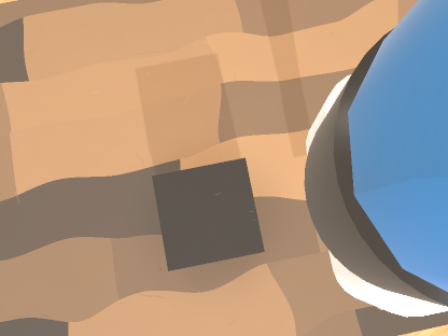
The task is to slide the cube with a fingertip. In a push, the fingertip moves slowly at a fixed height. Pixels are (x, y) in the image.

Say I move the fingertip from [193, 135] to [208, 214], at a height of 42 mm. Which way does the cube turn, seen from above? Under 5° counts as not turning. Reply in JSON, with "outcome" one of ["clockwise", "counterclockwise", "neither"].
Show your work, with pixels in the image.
In the image, it goes mostly down.
The center of mass is at [210, 217].
The push's line passes through the center of mass.
Pushing down, through the center of mass, slides it with almost no turn.
Answer: {"outcome": "neither"}
